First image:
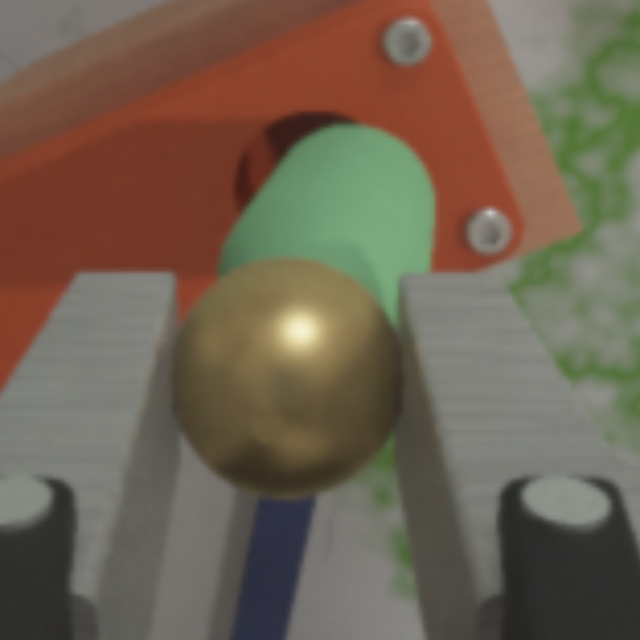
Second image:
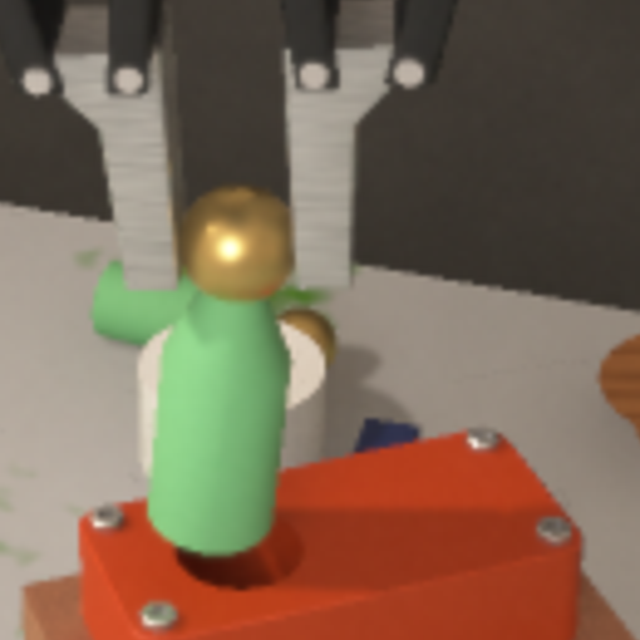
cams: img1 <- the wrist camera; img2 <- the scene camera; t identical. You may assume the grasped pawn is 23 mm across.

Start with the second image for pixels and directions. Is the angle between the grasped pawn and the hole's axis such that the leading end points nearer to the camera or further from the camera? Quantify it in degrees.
further, 2.9°
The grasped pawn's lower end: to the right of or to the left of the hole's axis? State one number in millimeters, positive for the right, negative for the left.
-5.2
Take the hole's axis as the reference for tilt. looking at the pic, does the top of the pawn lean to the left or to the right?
right
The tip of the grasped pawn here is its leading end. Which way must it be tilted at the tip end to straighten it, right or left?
right
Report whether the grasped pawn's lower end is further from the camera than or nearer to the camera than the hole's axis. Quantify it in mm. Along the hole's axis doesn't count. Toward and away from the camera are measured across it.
further, 0.3 mm
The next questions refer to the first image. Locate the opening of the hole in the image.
(316, 191)
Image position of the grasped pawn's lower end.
(352, 206)
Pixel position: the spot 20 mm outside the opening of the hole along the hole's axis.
(311, 234)
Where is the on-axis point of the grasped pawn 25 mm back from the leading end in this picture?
(332, 258)
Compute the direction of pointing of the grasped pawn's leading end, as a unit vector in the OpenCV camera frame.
[0.15, -0.19, 0.97]
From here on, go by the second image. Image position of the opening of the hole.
(238, 548)
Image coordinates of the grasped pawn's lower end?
(209, 514)
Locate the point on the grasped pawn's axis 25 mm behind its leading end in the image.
(221, 406)
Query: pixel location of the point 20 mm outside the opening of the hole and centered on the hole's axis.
(238, 460)
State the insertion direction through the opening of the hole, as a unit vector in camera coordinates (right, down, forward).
[0.07, 0.87, 0.49]
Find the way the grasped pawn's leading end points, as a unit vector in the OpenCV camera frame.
[-0.02, 0.84, 0.54]
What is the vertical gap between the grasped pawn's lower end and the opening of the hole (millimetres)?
7.6 mm
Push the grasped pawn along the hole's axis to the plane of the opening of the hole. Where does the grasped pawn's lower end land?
(210, 547)
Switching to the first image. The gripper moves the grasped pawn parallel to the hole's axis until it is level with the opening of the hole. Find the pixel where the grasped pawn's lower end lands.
(352, 191)
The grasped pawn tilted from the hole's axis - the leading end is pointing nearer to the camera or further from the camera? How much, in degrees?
further, 2.2°
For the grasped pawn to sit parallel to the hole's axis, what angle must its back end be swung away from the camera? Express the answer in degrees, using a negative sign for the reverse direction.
2.2
